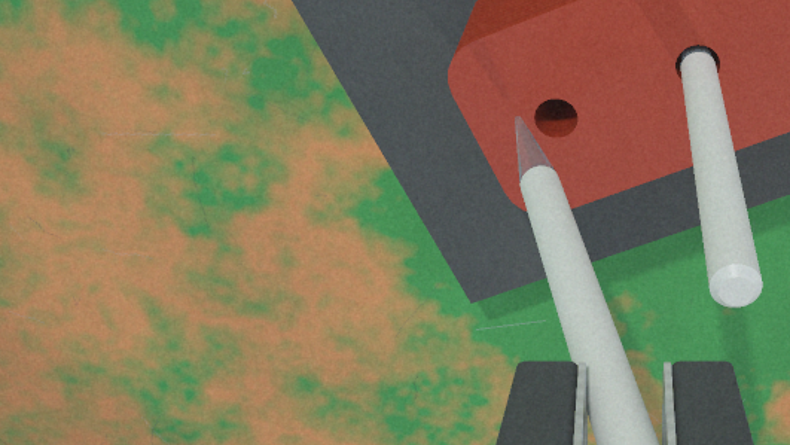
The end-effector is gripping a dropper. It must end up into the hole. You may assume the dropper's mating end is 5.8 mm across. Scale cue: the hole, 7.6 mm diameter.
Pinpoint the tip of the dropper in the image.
[518, 118]
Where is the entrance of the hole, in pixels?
[556, 118]
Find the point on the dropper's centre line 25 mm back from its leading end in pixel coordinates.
[542, 190]
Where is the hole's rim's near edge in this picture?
[559, 99]
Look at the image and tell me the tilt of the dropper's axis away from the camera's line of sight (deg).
26.4
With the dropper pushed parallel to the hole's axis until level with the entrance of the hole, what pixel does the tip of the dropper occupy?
[519, 112]
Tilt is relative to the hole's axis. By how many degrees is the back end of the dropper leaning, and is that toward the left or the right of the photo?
13.4°, toward the right.
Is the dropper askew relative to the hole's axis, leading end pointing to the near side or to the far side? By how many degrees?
3.8 deg to the far side
